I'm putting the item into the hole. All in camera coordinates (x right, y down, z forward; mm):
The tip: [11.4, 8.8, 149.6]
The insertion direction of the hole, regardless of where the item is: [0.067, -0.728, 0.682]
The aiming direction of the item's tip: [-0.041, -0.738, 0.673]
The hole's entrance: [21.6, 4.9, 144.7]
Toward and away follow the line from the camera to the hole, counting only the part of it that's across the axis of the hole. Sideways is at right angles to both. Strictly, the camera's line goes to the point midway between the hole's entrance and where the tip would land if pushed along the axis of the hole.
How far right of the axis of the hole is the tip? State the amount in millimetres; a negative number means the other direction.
-11
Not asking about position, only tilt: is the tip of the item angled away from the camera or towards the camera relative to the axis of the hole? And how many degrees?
Towards, 1.3°
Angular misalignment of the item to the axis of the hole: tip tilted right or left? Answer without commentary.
Left
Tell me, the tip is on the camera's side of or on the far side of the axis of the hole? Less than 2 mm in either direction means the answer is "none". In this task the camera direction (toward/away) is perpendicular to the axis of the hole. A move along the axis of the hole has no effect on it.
Far side
